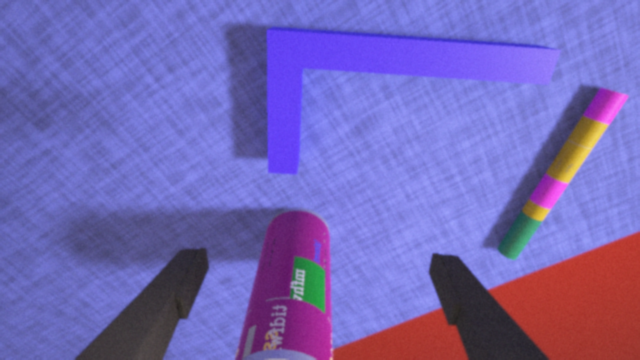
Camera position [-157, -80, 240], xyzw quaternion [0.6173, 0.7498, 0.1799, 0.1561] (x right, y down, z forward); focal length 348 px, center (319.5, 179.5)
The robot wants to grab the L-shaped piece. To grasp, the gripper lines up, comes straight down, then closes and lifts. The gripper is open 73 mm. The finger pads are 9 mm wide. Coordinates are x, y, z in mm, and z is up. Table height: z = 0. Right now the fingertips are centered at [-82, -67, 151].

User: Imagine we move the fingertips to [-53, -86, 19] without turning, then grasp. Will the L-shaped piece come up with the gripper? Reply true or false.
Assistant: true

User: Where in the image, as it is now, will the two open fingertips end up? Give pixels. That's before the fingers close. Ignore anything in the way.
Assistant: [234, 161] and [339, 163]

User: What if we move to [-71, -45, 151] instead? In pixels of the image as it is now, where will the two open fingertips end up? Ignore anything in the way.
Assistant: [270, 291] and [480, 296]

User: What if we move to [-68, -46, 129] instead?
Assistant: [273, 257] and [452, 261]

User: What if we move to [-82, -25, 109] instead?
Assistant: [331, 210] and [495, 214]

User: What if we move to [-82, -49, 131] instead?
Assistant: [270, 230] and [460, 234]

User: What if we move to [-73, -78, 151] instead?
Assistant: [172, 273] and [387, 278]

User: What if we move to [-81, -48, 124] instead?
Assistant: [274, 223] and [455, 227]

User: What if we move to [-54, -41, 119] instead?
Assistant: [284, 267] and [446, 271]

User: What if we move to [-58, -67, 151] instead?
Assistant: [205, 309] and [407, 313]
